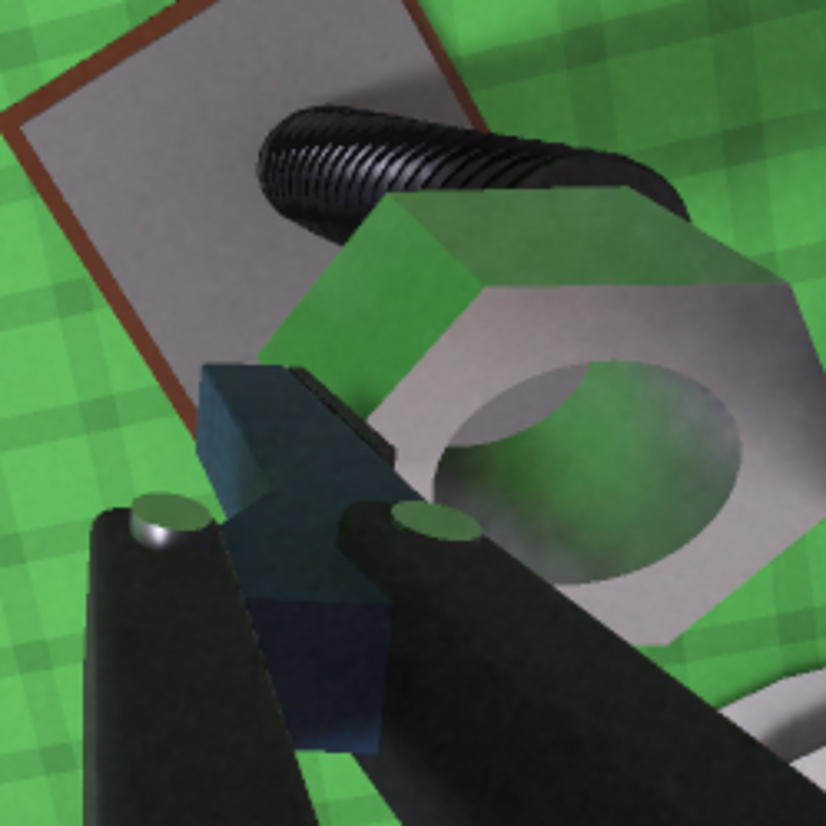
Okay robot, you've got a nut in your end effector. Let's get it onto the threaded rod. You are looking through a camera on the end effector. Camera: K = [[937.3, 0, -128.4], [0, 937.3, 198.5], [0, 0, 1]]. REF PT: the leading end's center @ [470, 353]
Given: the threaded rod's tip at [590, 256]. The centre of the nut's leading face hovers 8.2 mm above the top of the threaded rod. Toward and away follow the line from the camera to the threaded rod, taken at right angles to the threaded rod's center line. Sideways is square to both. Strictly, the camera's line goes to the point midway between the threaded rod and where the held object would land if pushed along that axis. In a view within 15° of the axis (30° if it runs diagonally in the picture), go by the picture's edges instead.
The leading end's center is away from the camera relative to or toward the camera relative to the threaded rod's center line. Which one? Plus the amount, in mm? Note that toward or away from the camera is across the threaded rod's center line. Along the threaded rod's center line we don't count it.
toward, 11.7 mm
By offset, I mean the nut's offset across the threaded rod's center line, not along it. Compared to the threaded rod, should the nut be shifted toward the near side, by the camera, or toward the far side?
Toward the far side, 11.7 mm.
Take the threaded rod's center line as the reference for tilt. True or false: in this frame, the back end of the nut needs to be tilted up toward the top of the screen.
True
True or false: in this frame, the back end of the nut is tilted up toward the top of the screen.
False
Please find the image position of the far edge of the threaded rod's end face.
[677, 294]
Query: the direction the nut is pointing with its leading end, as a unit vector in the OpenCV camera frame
[0.11, -0.39, 0.91]
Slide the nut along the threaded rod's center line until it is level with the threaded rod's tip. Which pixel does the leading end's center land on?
[430, 329]
